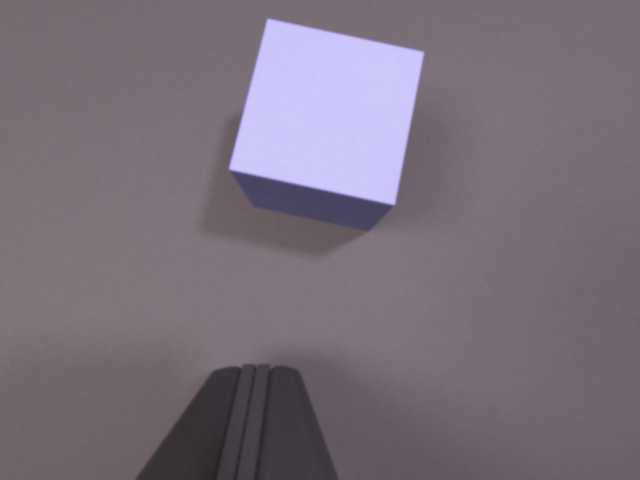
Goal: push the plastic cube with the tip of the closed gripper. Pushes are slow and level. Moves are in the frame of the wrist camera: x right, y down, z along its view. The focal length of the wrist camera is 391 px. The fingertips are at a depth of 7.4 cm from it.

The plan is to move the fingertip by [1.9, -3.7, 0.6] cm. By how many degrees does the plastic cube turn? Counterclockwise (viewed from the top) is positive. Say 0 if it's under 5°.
23

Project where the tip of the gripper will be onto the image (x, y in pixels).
[355, 187]

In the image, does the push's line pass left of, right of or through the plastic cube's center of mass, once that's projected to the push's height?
Right of it

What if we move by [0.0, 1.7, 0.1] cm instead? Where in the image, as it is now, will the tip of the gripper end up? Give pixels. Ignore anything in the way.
[259, 465]

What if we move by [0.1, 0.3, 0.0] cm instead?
[261, 396]

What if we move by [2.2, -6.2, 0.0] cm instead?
[372, 54]
